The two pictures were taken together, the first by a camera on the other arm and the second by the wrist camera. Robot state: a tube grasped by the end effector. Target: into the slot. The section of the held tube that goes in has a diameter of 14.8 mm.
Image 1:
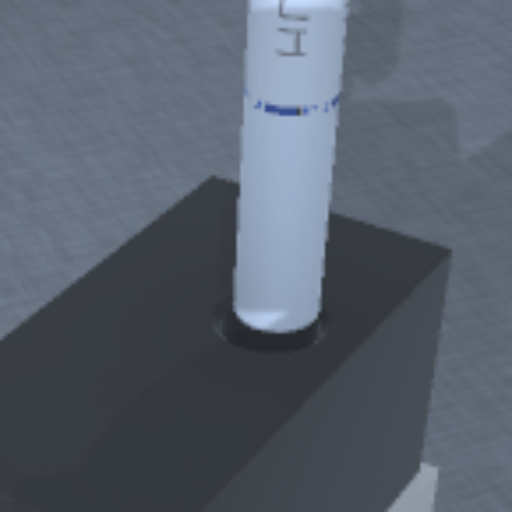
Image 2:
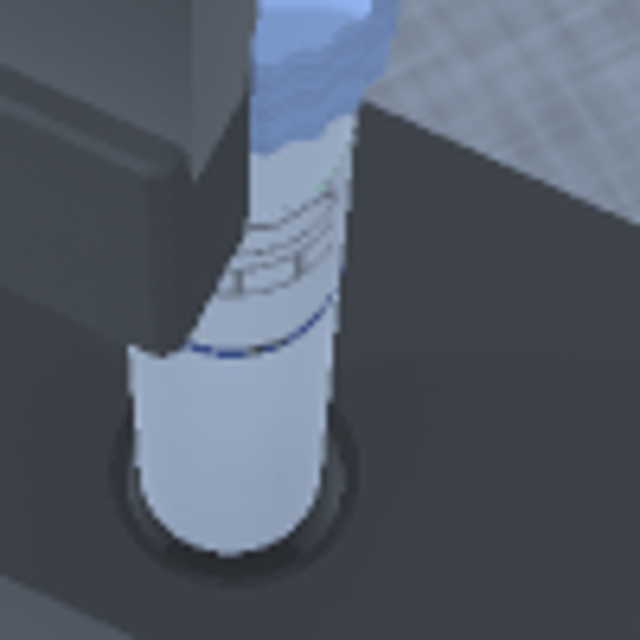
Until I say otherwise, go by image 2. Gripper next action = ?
It's lined up and straight, so slide it straight in.
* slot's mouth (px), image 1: (270, 319)
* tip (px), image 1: (276, 311)
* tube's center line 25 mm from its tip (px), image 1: (285, 183)
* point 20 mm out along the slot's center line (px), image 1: (276, 219)
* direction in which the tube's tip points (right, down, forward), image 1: [-0.02, 0.75, 0.66]
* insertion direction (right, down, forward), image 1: [-0.02, 0.76, 0.66]
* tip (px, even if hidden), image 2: (230, 471)
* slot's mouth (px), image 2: (235, 470)
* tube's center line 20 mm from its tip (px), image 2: (230, 375)
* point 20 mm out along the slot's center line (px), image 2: (236, 373)
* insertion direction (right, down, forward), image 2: [-0.05, 0.28, 0.96]
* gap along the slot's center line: 2.0 mm
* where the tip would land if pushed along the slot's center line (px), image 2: (230, 480)
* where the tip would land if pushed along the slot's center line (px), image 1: (275, 321)
